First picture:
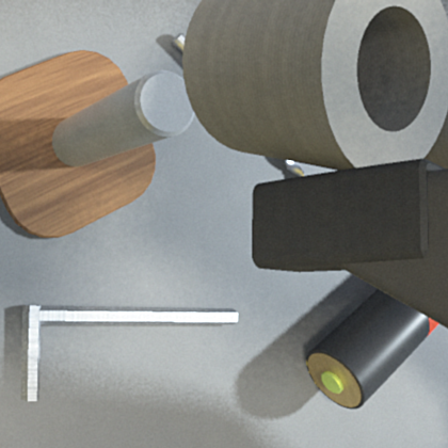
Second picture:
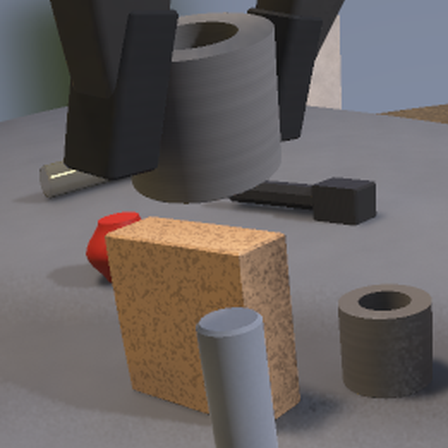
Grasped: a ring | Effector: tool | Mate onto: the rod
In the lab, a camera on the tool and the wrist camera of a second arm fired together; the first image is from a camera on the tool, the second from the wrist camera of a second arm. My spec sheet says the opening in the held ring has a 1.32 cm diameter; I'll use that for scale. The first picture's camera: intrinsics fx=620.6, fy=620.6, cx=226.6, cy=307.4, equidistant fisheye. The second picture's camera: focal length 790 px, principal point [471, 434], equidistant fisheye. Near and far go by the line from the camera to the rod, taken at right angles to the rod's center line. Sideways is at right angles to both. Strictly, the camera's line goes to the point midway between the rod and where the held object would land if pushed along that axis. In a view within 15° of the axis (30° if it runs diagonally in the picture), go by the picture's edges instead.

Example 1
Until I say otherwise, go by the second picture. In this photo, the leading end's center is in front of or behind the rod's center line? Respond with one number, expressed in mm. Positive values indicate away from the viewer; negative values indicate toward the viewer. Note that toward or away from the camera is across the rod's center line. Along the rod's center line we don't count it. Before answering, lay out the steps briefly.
The second picture: leading end at [206, 167], rod at [228, 318]
The first picture: leading end at [256, 62], rod at [167, 102]
Let g be the gap along the axis, d the offset away from the second picture's camera, and s the offset to the right in the second picture
s ≈ -0.9 mm
In the second picture it looks 23.6 mm out along the axis: 0.93 g + 0.37 d = 23.6
In the first picture it looks -0.6 mm across the axis (down is positive): -0.99 d - 0.13 s = -0.6
Solving: g = 25.1 mm, d = 0.7 mm
=> +0.7
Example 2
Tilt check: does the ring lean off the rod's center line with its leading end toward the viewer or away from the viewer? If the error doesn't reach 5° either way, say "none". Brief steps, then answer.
If it were straight, the ring would be seen about 79° from end-on
It's seen about 64° from end-on
Its tail end leans 79 - 64 = 15° toward the viewer, so its leading end points away from the viewer
=> away
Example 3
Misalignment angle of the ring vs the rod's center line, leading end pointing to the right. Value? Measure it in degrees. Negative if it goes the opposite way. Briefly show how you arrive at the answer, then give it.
Leading end at [206, 167]
20 mm back along its center line: [192, 44]
If it were straight, that would be at [196, 38]
The difference has a component of 4.2 px to the left
At about 6.93 px/mm, that's 4.2 / 6.93 = 0.6 mm
Its tail end leans asin(0.6 / 20) = 2° that way, so its leading end points to the right
=> +2
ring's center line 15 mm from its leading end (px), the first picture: [349, 66]
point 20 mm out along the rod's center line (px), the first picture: [240, 73]
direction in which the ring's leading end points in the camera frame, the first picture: [-0.64, -0.30, 0.71]
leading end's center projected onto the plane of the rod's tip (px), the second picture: [223, 318]
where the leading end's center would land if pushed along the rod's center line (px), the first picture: [161, 100]
